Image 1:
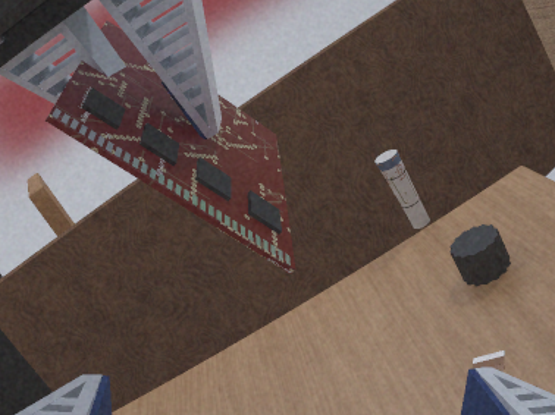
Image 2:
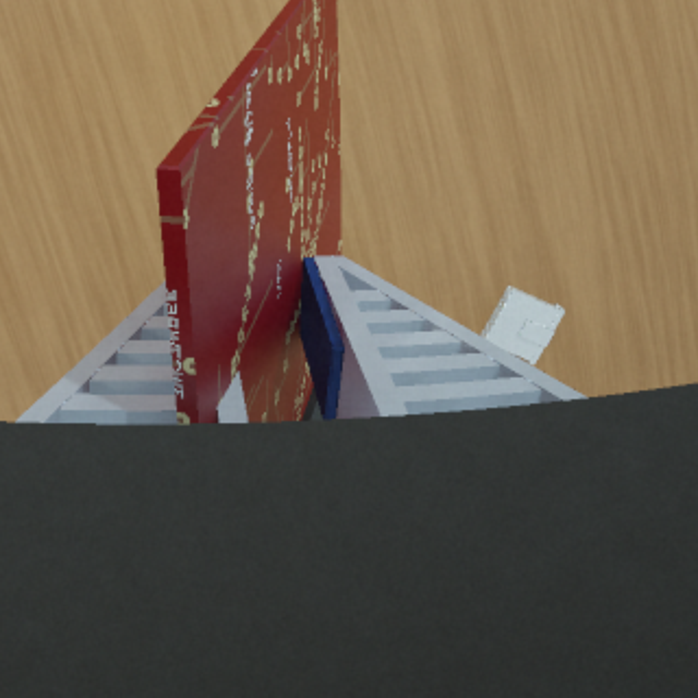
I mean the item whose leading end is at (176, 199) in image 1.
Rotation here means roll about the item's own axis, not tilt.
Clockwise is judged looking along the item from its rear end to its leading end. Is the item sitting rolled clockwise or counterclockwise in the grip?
Clockwise
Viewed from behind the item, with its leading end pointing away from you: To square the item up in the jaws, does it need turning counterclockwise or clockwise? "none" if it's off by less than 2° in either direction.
Counterclockwise
